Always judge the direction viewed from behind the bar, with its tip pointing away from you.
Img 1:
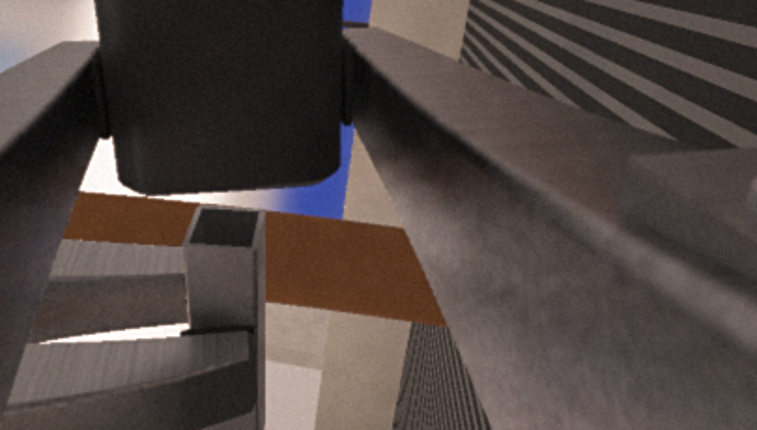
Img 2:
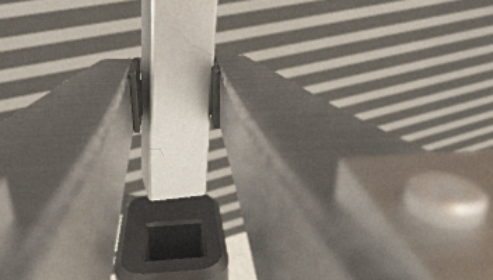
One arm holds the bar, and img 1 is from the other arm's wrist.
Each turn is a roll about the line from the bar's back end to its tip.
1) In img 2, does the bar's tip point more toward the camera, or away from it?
away
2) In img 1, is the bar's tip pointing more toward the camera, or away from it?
toward
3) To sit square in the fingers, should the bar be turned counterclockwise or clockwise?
clockwise
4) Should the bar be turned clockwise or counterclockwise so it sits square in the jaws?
clockwise
